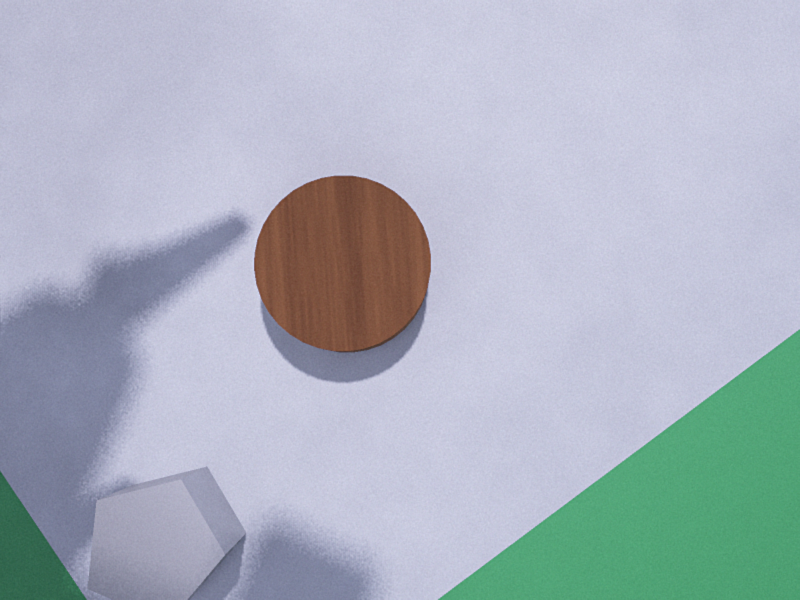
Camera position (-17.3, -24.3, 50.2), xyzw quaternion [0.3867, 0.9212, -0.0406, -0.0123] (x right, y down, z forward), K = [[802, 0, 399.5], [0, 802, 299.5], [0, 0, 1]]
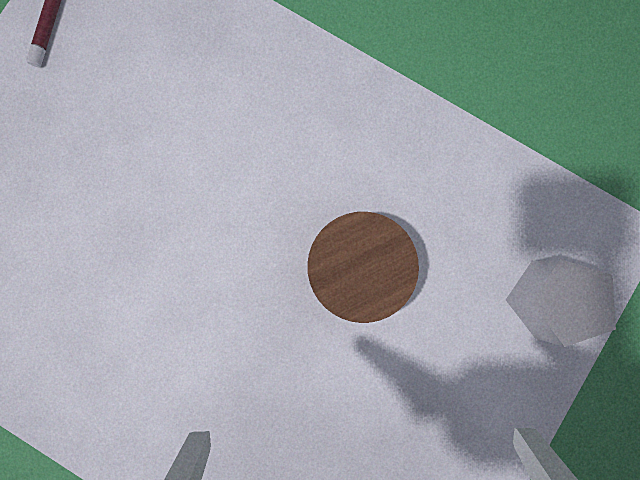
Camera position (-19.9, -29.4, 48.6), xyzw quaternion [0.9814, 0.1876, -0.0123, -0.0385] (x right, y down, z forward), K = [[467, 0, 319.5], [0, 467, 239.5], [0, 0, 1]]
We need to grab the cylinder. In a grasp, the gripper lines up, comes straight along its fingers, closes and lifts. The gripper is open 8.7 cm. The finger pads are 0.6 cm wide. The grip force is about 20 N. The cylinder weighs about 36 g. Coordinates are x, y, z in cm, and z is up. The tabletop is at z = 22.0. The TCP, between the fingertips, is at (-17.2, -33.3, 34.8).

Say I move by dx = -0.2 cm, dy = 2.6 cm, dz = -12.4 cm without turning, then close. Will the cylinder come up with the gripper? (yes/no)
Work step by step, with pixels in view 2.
Open fingertips: (279, 315) and (436, 313)
Their height above the table: 0.4 cm
Way in: clear.
The fingers overlap it by 1.6 cm from their tips.
They meet a corner or a slope.
That's too steep for friction to hold.
Answer: no
